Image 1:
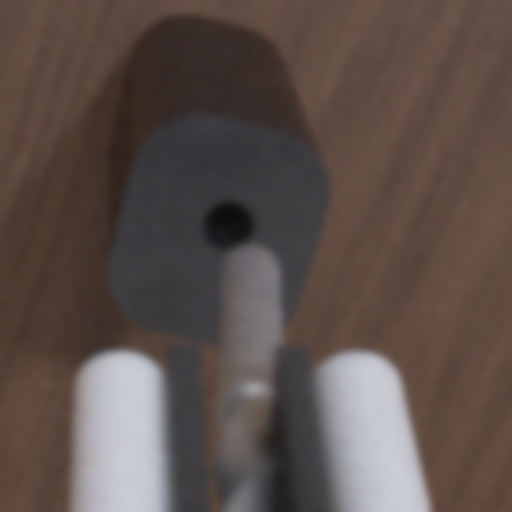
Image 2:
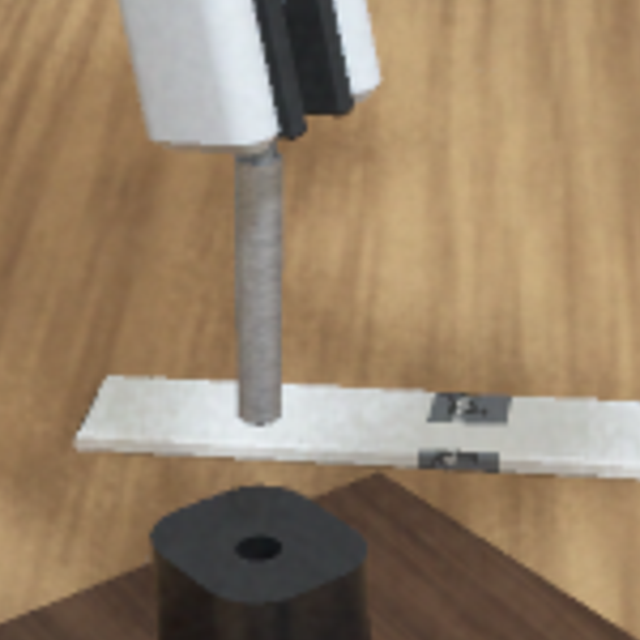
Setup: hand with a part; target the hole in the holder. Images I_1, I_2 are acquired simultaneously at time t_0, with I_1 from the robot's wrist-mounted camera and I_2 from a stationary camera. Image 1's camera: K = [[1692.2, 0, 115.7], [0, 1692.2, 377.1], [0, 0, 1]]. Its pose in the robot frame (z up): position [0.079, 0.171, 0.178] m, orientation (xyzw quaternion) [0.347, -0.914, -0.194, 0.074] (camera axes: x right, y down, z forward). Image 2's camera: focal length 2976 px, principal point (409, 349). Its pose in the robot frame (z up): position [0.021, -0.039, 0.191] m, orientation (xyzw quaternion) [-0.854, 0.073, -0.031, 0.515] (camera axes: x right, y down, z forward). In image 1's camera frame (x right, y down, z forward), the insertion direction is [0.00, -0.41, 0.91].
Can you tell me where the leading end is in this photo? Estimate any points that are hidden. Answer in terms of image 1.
(250, 270)

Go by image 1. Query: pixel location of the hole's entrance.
(228, 226)

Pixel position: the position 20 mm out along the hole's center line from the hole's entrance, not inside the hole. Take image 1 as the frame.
(245, 315)

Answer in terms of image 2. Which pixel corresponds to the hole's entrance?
(258, 548)

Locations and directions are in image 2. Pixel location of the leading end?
(259, 417)

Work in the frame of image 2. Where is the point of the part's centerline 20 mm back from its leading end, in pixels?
(258, 213)

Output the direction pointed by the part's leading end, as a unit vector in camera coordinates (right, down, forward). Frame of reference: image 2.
[-0.02, 0.91, 0.42]

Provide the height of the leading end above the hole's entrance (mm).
14.9 mm

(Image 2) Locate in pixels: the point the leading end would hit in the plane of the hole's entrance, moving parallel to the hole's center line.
(266, 557)

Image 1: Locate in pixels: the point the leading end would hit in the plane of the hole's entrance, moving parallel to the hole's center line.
(237, 207)

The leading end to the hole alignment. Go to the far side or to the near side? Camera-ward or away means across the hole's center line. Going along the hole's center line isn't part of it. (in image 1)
Far side

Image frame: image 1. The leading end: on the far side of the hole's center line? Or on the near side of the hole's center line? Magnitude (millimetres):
Near side, 1.4 mm

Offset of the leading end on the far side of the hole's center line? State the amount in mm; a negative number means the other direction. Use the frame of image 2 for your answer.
-1.6

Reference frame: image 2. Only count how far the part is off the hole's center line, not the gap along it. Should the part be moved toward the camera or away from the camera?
away from the camera
